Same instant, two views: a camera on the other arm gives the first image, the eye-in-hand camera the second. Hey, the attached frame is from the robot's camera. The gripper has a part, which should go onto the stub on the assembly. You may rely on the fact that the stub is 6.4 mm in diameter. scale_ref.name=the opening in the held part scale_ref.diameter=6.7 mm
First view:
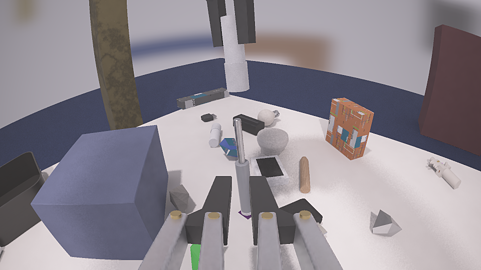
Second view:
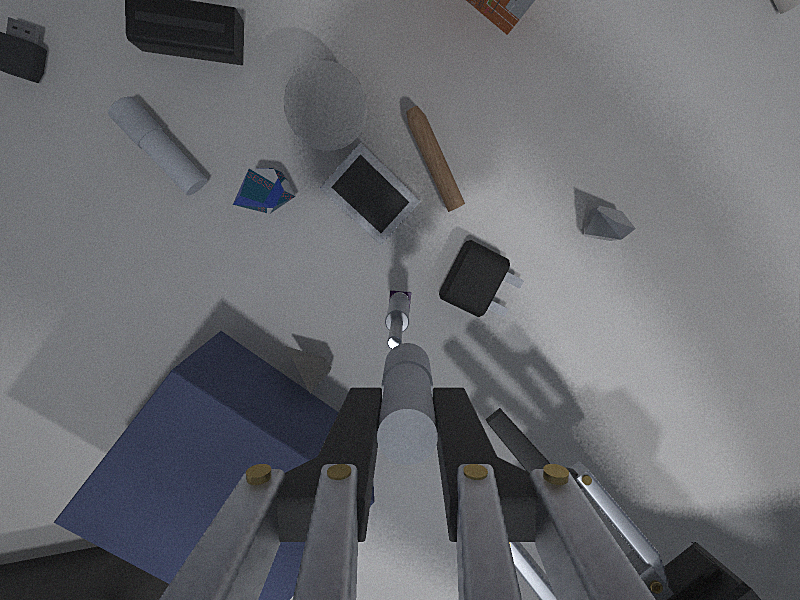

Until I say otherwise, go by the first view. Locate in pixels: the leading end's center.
x=238, y=89

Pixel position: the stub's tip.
x=237, y=119

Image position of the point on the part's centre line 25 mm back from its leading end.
x=235, y=58

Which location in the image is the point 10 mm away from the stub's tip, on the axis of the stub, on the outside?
x=235, y=107

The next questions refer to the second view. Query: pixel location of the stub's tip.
x=394, y=343

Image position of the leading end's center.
x=407, y=364

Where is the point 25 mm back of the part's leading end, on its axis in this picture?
x=407, y=388

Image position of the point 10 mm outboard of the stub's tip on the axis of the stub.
x=393, y=349

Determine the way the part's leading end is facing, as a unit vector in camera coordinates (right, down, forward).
[0.00, -0.19, 0.98]

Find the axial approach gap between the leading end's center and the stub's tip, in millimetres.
25.6

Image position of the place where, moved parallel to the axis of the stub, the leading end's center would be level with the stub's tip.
x=407, y=345

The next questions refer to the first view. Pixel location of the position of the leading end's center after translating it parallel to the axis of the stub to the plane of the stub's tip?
x=241, y=120

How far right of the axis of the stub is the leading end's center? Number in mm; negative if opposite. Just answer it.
3.5

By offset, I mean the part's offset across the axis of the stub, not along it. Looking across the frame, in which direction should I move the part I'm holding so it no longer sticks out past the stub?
To the left.

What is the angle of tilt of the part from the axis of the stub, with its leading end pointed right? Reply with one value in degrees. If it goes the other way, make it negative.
0

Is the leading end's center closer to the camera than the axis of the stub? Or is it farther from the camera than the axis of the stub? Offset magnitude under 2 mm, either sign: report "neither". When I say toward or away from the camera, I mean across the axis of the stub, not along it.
Closer

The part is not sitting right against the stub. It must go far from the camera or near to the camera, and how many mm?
Far from the camera, by 4.8 mm.
